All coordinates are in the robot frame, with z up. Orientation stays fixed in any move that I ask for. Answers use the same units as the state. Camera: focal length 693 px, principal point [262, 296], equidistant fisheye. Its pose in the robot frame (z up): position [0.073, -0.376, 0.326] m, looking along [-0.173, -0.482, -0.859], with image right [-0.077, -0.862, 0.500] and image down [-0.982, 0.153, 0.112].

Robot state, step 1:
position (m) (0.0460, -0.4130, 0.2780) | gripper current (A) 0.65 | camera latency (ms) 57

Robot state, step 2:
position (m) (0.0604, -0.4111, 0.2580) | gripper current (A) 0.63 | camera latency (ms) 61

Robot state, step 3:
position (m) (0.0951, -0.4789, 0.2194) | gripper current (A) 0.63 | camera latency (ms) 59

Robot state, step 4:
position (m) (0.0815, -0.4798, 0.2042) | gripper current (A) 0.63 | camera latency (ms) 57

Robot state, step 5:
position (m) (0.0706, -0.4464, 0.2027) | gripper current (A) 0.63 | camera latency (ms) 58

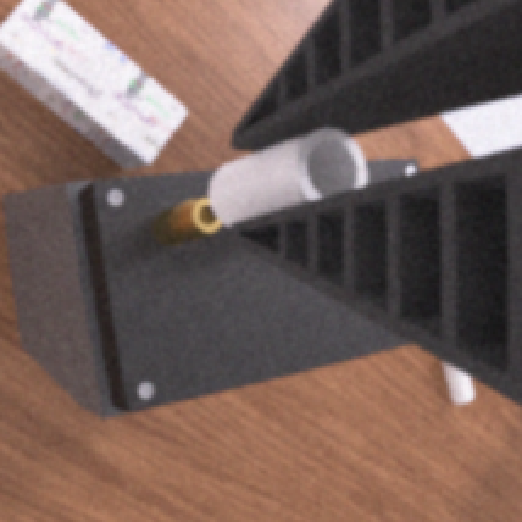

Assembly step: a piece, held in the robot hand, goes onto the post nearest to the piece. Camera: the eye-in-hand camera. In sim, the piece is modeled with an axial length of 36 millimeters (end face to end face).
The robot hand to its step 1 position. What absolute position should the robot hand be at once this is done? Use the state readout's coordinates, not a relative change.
(0.0460, -0.4130, 0.2780)
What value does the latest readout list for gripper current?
0.63 A
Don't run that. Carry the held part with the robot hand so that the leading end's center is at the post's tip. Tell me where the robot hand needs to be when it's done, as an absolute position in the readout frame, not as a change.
(0.0661, -0.4476, 0.1834)
